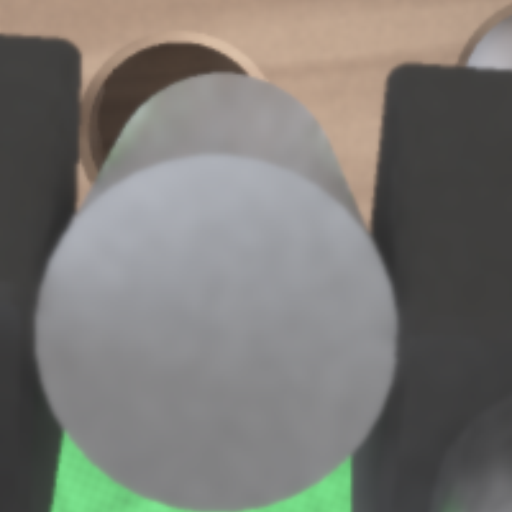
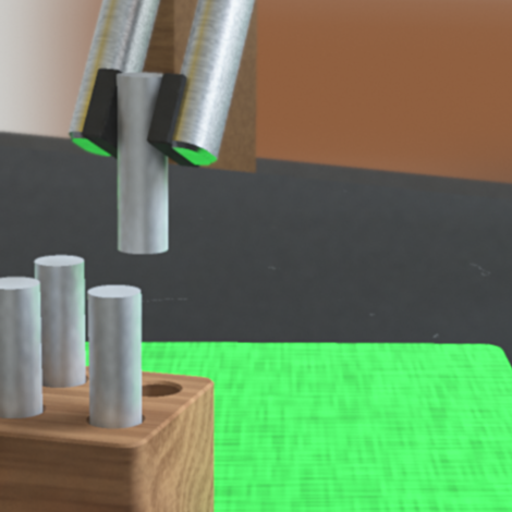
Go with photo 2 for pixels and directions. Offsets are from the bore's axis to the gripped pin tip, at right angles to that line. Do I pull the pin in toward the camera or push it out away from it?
Pull it in toward the camera, 1.9 mm.

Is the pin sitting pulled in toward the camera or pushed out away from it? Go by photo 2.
Pushed out away from the camera, 1.9 mm.

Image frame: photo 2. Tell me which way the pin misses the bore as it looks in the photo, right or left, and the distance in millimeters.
Left, 3.0 millimeters

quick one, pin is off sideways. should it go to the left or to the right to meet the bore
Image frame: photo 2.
to the right

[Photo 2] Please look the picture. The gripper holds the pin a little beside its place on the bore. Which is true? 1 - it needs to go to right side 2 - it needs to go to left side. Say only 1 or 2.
1
